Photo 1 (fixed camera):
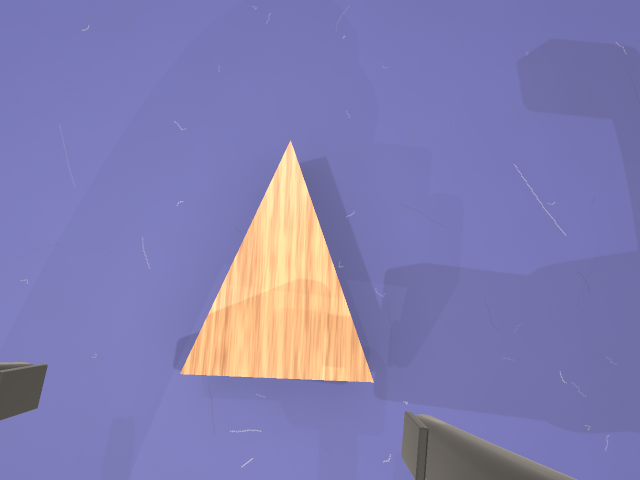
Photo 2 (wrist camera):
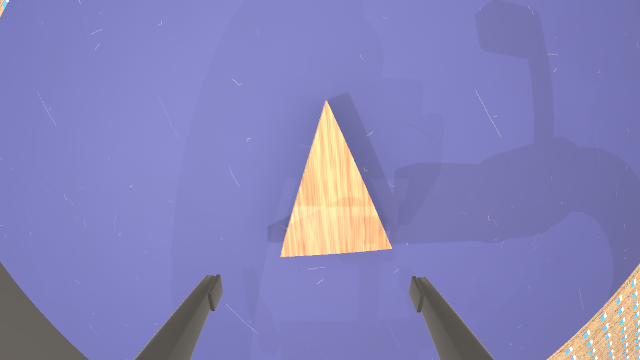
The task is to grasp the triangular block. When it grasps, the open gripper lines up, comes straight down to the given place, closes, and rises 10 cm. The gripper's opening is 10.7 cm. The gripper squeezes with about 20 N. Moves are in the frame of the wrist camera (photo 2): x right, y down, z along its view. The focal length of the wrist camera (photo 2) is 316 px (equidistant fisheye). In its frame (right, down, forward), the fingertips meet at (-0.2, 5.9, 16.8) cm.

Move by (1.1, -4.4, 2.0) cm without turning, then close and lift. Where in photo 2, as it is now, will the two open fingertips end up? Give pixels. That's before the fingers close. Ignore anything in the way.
(246, 204) and (421, 205)

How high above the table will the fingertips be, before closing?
2.5 cm

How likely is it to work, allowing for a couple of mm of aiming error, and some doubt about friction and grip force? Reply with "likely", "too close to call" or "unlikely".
too close to call

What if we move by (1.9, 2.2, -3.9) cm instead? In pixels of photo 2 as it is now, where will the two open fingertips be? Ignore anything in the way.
(241, 354) and (463, 347)

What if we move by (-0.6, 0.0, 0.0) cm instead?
(212, 282) and (400, 285)

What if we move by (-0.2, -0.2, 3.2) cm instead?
(233, 265) and (395, 266)

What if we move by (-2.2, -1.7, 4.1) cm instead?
(207, 239) and (363, 243)

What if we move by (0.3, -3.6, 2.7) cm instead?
(237, 215) and (405, 216)
